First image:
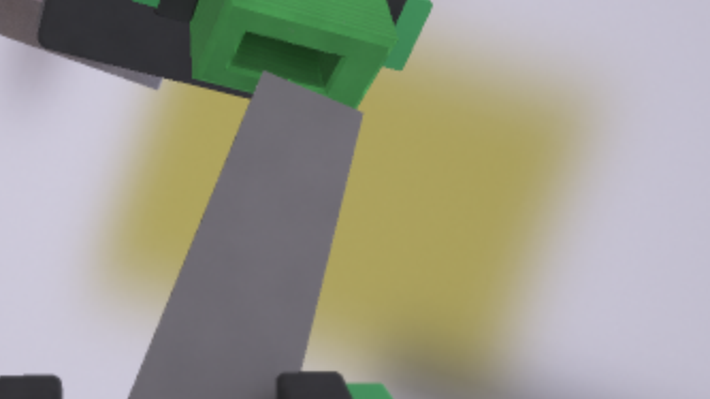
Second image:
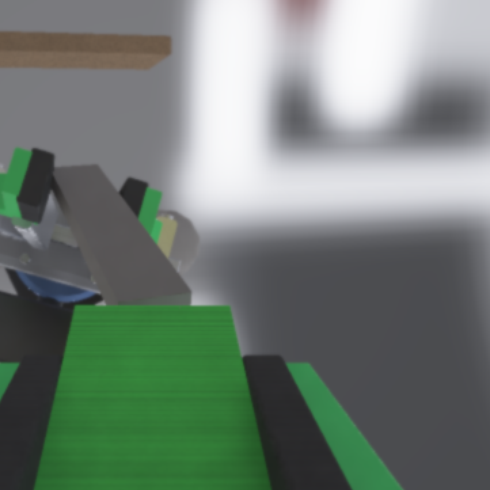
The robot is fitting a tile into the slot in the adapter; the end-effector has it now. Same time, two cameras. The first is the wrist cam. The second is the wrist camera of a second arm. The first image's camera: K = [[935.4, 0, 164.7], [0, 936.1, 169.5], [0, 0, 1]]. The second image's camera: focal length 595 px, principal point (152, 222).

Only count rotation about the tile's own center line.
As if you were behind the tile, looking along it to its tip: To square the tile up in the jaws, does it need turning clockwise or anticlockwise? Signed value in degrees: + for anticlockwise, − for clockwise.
17

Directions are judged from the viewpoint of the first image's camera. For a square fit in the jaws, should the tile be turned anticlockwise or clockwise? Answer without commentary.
Anticlockwise

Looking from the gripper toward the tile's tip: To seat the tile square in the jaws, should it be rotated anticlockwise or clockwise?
Anticlockwise
